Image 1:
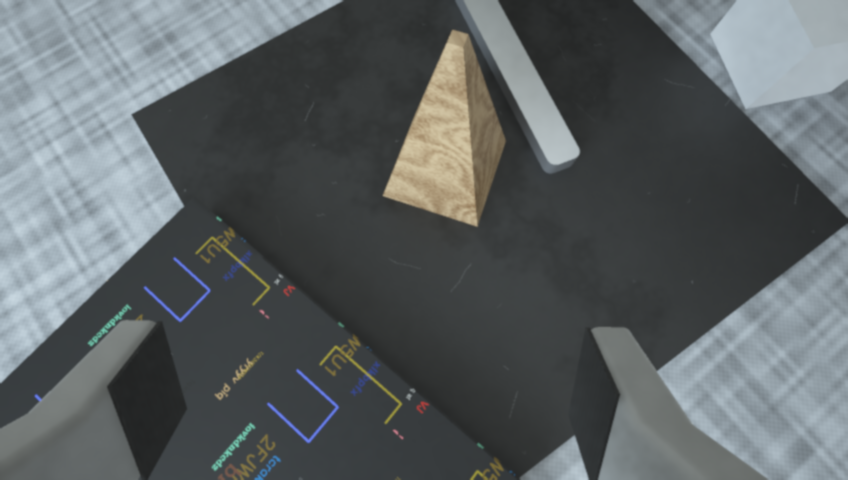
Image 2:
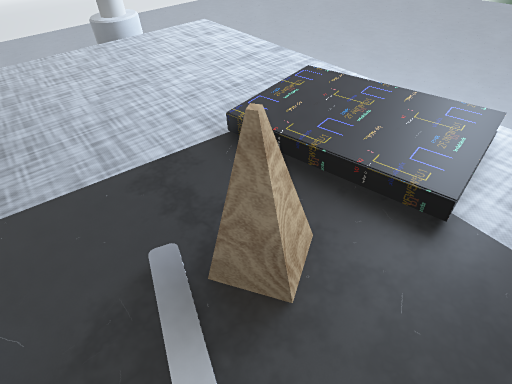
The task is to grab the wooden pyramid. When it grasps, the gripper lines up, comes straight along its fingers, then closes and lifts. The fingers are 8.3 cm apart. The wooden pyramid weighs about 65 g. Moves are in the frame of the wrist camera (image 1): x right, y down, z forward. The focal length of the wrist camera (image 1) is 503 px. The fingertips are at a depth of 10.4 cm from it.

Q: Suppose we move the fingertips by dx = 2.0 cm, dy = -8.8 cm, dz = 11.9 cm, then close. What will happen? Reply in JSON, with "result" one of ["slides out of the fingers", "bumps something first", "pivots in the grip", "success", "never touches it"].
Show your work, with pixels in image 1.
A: Open fingertips: [352, 101] and [539, 103]
Their height above the table: 5.5 cm
Way in: clear.
The fingers overlap it by 3.2 cm from their tips.
Width at the pads: 3.4 cm
Once gripped, the pads press on it about 20° from head-on.
Weight: about 65 g
Center of mass: [447, 142]
The pads can hold that.
Answer: {"result": "success"}

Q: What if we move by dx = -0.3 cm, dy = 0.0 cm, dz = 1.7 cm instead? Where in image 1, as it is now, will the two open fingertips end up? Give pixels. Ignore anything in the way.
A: [196, 350] and [541, 355]

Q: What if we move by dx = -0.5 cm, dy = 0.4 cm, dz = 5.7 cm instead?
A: [247, 335] and [506, 339]

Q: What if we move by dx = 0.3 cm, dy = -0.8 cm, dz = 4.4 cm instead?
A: [259, 301] and [541, 305]

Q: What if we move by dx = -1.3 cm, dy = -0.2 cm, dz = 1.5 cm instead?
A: [153, 344] and [503, 349]
